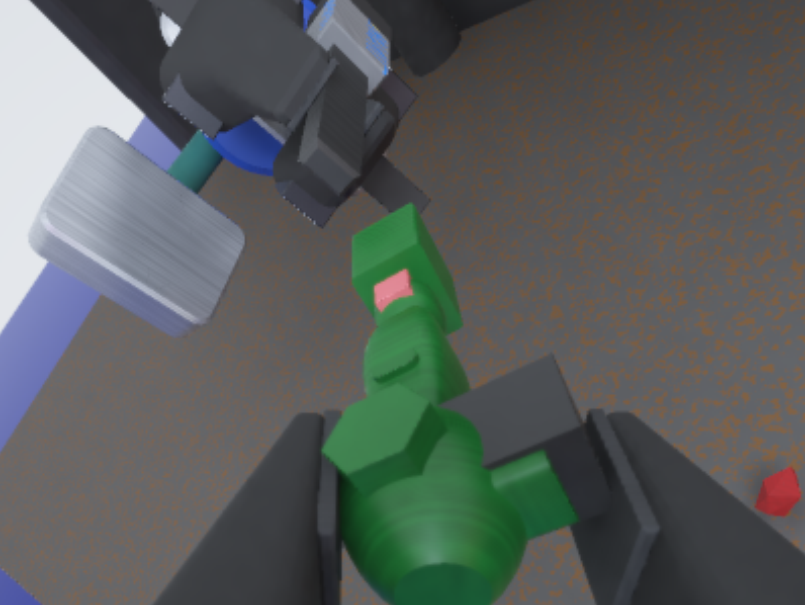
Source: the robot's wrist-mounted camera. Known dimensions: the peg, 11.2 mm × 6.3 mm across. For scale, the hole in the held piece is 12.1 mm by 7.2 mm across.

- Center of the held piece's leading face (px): (403, 258)
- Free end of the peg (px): (329, 171)
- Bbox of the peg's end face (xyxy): [304, 147, 353, 193]
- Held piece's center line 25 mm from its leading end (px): (410, 321)
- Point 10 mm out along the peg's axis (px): (325, 196)
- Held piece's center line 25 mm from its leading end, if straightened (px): (403, 339)
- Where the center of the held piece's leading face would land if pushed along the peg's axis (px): (403, 226)
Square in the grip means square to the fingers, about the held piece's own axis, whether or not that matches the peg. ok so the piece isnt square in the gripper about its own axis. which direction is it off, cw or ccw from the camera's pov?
ccw
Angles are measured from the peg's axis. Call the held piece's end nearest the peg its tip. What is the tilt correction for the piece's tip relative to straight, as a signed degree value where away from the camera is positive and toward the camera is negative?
-8°
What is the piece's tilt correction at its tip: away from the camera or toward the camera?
The tip needs 8° toward the camera.
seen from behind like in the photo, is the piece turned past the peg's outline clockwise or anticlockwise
clockwise
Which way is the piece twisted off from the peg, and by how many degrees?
Clockwise, 18°
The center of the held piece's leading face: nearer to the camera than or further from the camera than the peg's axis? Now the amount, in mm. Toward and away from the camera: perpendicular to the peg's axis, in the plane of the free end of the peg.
10.7 mm further
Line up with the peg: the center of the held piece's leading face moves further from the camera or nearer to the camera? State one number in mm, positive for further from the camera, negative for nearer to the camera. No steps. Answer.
-10.7
